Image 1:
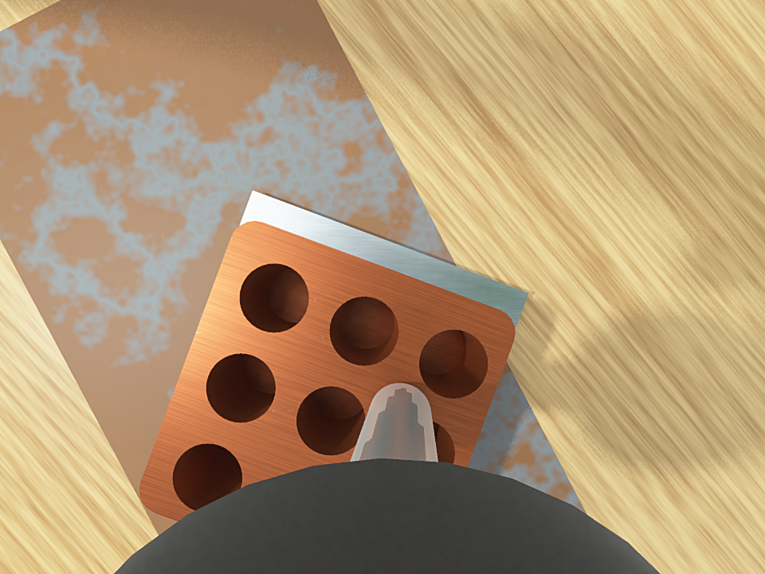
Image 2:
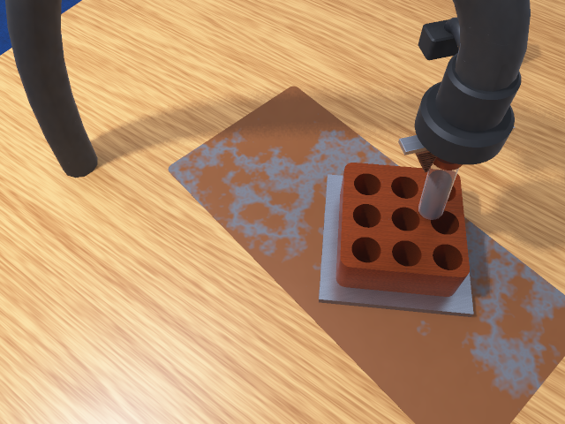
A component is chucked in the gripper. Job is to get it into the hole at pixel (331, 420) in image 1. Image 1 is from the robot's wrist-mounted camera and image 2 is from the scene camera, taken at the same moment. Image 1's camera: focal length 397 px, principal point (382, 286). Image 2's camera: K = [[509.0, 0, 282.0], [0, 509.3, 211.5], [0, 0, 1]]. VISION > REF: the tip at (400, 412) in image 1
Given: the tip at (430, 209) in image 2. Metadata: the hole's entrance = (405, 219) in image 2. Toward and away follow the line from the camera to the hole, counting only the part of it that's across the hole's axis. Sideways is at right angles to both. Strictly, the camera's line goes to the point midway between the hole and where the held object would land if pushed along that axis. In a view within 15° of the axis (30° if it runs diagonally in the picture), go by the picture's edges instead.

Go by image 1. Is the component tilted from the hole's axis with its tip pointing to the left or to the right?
right
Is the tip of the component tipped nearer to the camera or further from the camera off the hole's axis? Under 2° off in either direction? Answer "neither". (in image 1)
neither
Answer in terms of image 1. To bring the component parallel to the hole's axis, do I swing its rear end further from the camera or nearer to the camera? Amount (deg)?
nearer, 1°
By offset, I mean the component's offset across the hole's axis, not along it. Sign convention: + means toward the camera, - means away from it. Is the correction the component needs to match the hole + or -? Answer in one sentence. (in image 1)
The correction is -.
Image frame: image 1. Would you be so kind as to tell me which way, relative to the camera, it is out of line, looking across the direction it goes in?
Toward the camera
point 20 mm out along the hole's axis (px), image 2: (409, 209)
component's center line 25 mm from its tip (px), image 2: (434, 198)
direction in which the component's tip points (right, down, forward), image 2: [0.09, 0.51, 0.86]
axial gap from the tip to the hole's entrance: 1.3 mm
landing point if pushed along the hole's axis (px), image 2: (430, 210)
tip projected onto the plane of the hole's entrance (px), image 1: (400, 412)
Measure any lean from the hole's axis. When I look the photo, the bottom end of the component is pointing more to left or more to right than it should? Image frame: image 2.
right
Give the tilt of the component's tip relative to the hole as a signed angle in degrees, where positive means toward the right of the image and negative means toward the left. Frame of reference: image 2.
+4°
